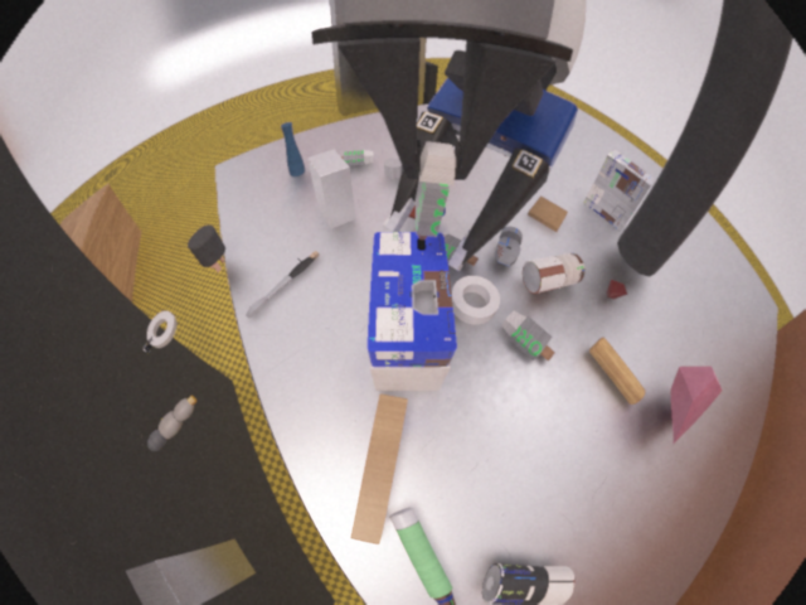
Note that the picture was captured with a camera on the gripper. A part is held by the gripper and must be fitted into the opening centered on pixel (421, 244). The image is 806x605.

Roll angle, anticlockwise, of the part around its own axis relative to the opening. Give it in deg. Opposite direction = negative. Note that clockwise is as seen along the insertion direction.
-1
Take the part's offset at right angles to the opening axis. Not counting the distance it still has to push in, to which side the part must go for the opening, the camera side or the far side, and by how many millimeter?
To the far side, 18 mm.
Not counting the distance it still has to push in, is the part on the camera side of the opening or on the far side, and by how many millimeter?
On the camera side, 18 mm.
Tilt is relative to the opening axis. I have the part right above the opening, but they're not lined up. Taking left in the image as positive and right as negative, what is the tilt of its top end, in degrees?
-5°
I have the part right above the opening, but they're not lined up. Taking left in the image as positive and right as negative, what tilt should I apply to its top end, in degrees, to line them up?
5°
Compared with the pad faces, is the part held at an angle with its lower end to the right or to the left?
Left
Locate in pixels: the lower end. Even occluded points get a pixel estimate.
(422, 232)
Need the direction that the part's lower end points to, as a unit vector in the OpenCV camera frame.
[-0.11, 0.51, 0.85]
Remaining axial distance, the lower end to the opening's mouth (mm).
28 mm
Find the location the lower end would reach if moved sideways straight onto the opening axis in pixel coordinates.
(424, 212)
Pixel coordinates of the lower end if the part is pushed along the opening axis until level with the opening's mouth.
(419, 264)
